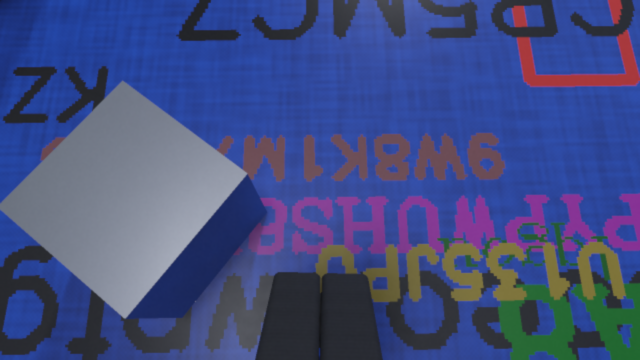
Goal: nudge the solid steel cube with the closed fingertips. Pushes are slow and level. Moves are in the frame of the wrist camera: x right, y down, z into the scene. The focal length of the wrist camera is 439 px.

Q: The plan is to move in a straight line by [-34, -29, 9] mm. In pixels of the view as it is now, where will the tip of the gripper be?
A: [186, 188]

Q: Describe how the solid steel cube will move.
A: It slides, and turns counterclockwise by about 35° (seen from above).
